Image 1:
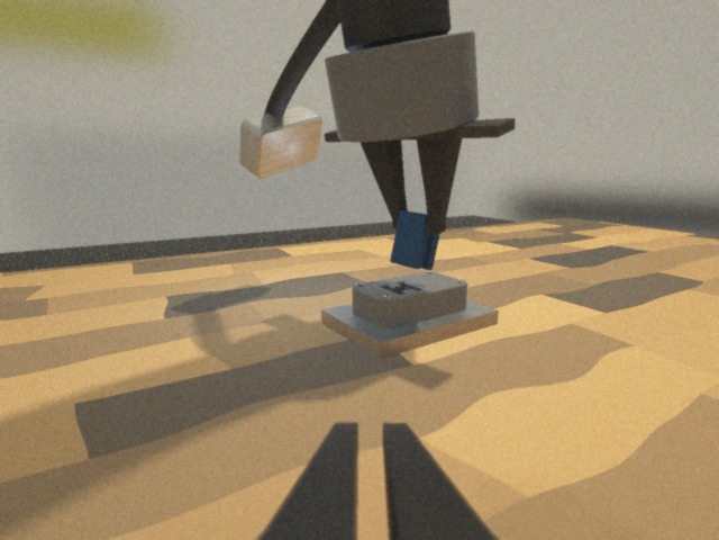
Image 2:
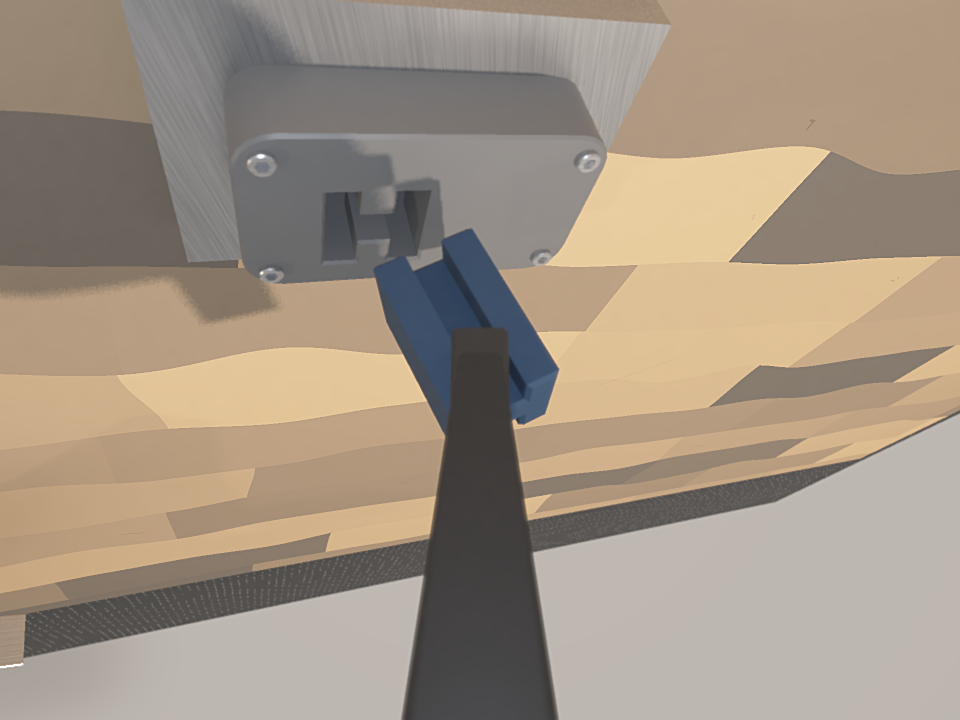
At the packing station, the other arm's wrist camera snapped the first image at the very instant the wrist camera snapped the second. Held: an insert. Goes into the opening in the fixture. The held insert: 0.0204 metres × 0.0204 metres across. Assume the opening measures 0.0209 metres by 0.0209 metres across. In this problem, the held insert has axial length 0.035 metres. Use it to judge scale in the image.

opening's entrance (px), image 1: [402, 287]
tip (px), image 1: [411, 266]
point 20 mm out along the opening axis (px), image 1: [403, 257]
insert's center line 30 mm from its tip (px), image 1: [420, 221]
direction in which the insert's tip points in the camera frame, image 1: [-0.19, 0.98, 0.10]
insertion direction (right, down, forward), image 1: [0.00, 0.97, 0.24]
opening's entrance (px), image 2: [375, 229]
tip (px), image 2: [424, 274]
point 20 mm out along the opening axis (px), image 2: [393, 308]
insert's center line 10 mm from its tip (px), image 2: [446, 313]
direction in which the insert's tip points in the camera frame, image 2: [-0.46, -0.81, 0.37]
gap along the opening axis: 13.2 mm
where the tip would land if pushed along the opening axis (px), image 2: [412, 224]
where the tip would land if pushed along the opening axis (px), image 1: [410, 285]
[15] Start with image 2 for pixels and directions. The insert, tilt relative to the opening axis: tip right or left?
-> left
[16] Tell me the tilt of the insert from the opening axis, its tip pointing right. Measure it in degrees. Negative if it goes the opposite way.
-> -13
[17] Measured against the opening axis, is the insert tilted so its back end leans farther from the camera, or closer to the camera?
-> farther
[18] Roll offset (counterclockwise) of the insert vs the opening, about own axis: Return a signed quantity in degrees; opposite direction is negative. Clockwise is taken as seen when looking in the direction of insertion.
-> +13
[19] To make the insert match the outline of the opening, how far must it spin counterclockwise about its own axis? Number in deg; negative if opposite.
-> -13
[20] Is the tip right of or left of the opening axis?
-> right
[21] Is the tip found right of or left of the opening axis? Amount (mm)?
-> right, 7.6 mm
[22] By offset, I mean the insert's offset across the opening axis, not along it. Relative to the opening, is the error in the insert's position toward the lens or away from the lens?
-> Away from the lens
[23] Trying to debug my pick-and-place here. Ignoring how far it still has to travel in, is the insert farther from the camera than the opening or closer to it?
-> Farther
